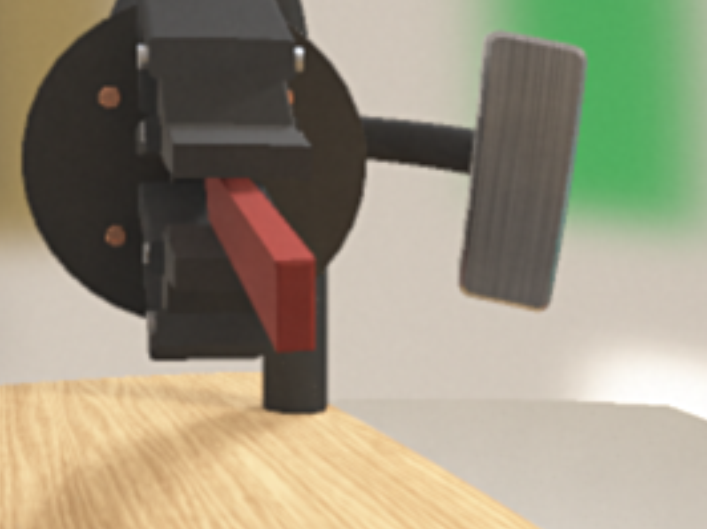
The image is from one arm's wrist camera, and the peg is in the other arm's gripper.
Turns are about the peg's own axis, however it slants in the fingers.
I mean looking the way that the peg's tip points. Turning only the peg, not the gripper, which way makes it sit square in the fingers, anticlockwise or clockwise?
anticlockwise

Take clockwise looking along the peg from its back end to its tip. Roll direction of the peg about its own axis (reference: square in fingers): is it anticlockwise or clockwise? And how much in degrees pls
4° clockwise
